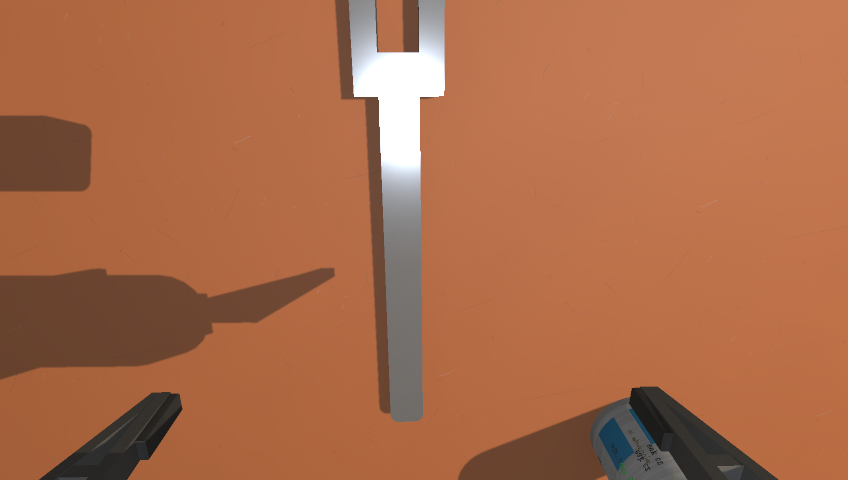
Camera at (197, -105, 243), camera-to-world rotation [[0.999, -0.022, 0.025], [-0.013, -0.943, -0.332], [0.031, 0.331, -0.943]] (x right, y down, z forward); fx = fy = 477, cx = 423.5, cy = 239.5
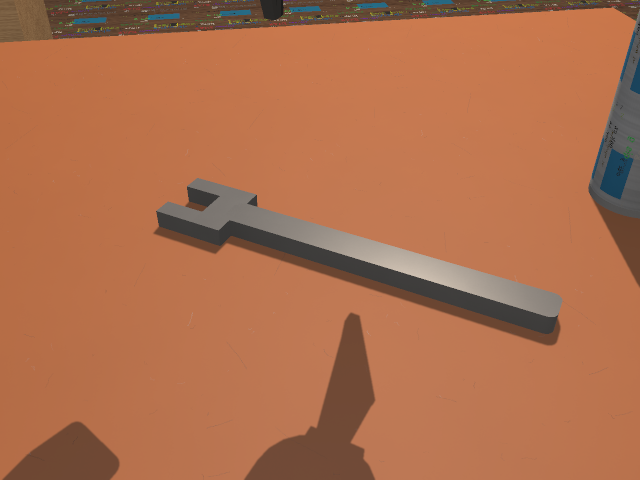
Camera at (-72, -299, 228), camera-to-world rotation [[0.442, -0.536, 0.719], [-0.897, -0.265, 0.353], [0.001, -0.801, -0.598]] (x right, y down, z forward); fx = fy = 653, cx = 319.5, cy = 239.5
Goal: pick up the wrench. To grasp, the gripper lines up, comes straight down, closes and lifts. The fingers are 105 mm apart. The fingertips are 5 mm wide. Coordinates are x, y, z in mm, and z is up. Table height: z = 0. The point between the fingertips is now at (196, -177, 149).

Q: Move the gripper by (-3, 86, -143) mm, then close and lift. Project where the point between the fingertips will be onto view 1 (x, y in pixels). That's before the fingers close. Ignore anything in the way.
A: (398, 41)

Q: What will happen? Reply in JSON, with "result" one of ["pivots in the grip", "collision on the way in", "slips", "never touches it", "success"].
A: {"result": "pivots in the grip"}
